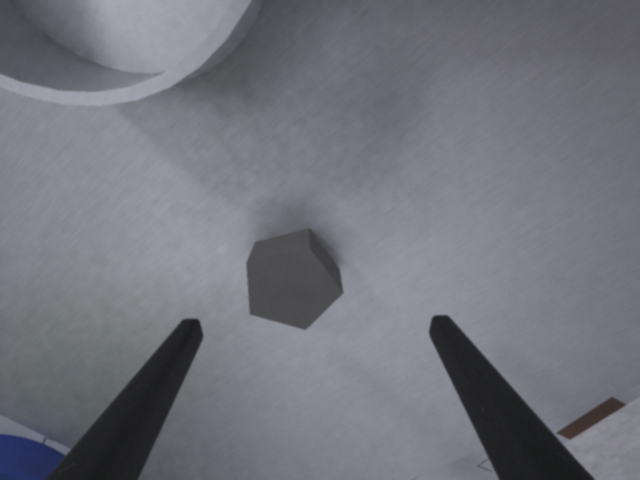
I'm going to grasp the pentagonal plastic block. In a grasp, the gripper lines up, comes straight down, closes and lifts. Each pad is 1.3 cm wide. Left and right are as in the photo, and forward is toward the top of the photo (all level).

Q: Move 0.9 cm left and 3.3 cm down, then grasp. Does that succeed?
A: Yes.

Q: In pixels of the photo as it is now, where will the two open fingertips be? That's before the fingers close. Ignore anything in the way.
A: (207, 281) and (389, 279)

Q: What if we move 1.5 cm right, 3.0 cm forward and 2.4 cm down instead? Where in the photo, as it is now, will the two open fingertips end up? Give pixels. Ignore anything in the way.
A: (243, 232) and (456, 230)

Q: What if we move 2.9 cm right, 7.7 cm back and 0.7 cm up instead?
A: (285, 458) and (468, 454)

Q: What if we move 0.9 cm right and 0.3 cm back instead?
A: (225, 334) and (450, 330)
